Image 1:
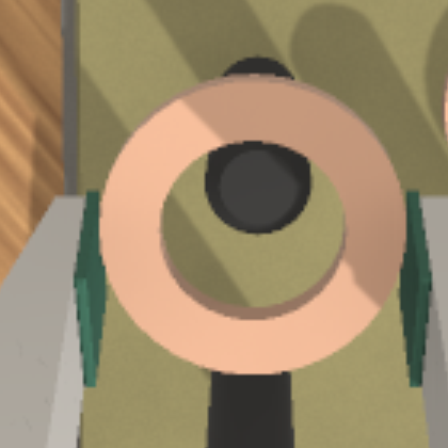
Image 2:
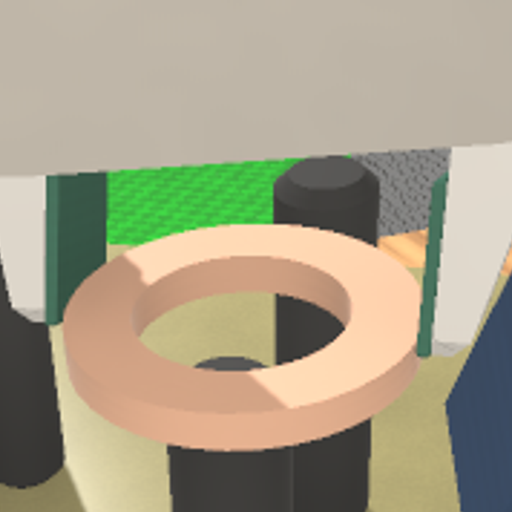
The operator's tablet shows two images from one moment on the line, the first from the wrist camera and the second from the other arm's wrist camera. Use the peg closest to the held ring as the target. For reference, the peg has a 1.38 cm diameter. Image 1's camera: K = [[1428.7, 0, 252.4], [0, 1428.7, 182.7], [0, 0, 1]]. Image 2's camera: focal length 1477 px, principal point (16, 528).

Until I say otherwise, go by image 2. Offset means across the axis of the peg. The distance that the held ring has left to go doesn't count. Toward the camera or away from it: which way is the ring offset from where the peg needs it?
Away
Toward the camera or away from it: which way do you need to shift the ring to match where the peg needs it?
Toward
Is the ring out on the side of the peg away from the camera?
Yes
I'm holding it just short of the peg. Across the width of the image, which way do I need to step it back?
To the left.
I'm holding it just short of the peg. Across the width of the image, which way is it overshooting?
To the right.
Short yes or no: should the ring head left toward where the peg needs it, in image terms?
Yes
